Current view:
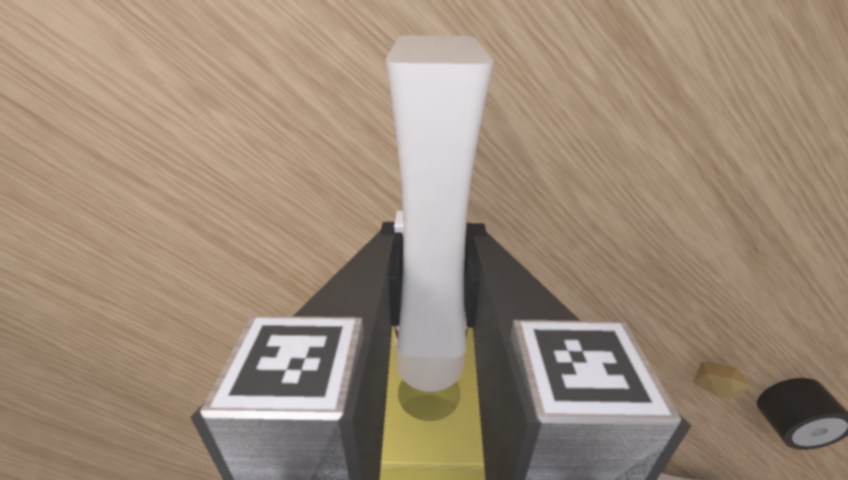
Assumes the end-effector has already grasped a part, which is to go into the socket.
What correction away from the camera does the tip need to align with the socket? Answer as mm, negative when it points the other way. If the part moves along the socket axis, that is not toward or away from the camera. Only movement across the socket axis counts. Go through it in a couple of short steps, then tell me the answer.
Tip at (430, 363), socket at (429, 392)
Gap along the axis ≈ 20.4 mm
Pushed straight in, it lands at (429, 399)
Its miss has a component of 7.3 px towards the camera
Scale that way ≈ 2.26 px/mm
Offset = 7.3 / 2.26 = 3.2 mm
So: +3.2

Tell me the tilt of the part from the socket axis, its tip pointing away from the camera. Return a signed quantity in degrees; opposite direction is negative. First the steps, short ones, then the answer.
If it were straight, the part would be seen about 40° from end-on
It's seen about 40° from end-on
Its rear end leans 40 - 40 = 0°
So: 0

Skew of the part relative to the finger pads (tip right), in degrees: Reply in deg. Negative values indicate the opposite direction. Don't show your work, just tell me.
0
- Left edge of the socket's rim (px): (397, 390)
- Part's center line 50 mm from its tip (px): (433, 247)
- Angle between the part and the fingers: 90°
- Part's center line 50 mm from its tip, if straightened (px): (433, 247)
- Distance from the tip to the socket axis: 3.2 mm
